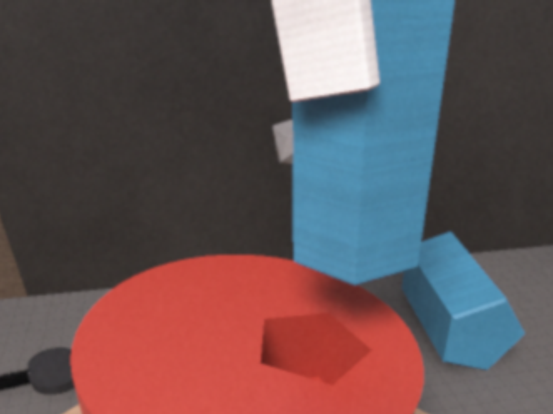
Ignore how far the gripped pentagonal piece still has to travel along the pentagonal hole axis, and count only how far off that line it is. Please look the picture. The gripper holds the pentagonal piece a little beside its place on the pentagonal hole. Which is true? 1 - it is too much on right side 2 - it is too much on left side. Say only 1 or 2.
1
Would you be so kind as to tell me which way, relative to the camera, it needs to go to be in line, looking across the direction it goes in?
Toward the camera
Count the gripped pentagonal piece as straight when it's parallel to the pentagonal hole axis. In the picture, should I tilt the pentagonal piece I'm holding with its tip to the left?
Yes
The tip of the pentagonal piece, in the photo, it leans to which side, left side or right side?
right
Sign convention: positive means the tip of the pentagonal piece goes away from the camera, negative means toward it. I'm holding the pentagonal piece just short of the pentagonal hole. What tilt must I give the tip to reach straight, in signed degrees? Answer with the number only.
4
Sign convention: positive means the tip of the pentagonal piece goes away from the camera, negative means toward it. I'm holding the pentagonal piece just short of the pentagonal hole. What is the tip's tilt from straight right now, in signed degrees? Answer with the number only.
-4
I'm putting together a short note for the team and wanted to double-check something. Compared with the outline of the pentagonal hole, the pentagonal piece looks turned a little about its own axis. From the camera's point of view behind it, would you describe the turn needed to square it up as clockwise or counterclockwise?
Counterclockwise
